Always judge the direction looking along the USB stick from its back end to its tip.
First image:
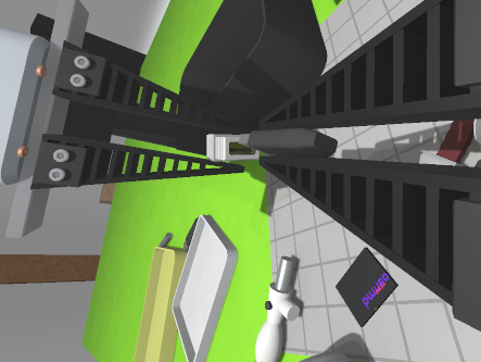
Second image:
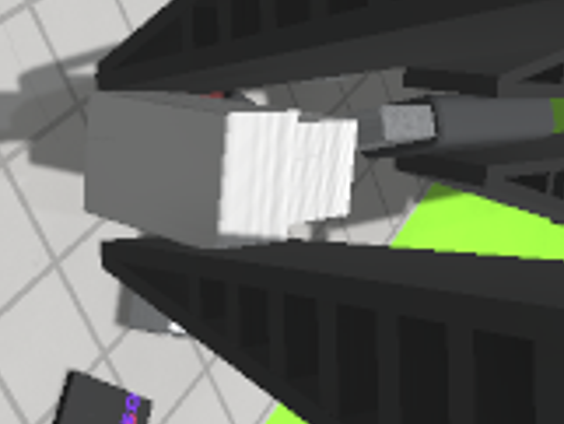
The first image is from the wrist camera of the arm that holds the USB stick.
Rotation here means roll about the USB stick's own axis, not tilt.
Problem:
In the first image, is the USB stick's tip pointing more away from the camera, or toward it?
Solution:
away
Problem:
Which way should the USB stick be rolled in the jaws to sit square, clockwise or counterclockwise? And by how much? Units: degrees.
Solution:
counterclockwise, 18°
